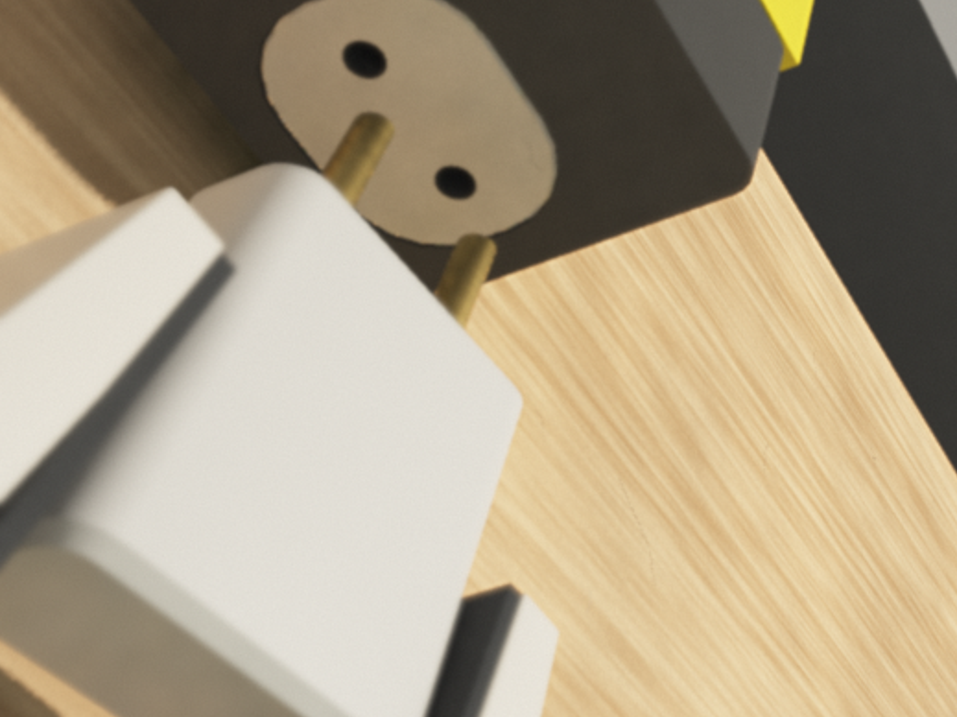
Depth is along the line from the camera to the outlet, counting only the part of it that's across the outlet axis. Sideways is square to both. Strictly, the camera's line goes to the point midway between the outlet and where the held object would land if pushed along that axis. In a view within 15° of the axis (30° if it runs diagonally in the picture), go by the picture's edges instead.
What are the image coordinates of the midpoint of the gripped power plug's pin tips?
[428, 186]
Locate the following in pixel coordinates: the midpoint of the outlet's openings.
[411, 123]
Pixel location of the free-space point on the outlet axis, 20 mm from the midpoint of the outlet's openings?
[339, 223]
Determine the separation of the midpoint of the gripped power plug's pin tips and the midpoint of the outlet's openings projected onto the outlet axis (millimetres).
12 mm
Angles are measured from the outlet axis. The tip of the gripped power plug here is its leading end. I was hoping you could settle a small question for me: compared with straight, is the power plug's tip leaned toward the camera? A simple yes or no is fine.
Yes
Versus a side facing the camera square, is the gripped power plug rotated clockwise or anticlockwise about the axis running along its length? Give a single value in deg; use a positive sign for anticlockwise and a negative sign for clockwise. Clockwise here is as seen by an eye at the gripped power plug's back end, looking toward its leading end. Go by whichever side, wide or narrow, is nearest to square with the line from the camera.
-36
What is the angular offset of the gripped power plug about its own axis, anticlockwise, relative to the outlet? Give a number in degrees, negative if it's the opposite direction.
0
